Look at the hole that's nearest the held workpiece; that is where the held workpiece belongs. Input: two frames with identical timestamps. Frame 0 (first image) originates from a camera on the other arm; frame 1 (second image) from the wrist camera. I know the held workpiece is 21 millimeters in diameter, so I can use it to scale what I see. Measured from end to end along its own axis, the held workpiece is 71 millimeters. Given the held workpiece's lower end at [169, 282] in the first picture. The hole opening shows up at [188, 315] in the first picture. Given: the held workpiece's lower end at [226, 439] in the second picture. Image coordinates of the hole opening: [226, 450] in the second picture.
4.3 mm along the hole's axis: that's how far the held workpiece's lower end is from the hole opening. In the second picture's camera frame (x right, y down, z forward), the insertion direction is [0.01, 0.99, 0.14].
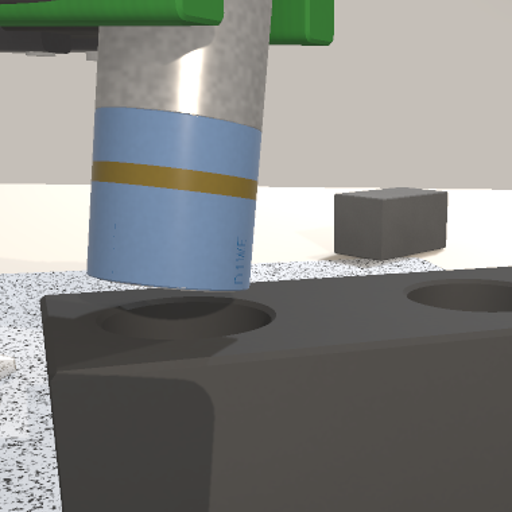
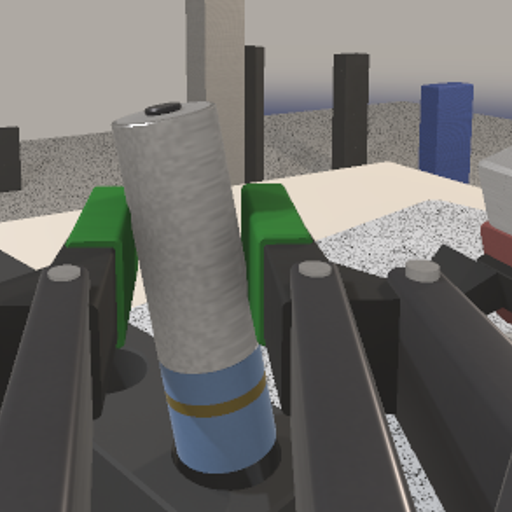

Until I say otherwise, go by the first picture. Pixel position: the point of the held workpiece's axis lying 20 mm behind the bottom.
[180, 129]
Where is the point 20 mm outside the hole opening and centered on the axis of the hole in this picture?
[180, 163]
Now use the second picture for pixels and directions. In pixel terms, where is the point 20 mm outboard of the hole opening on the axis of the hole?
[225, 362]
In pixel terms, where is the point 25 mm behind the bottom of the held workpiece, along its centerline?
[204, 327]
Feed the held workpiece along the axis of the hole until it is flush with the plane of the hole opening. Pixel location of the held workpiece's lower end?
[226, 458]
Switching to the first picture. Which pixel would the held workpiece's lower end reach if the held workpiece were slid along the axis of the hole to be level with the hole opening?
[171, 313]
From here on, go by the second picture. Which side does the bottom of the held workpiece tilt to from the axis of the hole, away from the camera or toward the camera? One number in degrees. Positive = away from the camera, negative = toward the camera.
-1
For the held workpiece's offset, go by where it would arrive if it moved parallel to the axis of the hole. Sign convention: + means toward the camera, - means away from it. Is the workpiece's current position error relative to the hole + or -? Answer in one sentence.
The error is +.
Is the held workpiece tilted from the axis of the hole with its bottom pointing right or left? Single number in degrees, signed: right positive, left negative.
10
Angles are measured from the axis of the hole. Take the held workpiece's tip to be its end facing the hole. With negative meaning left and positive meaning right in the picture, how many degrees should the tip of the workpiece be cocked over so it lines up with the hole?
-10°
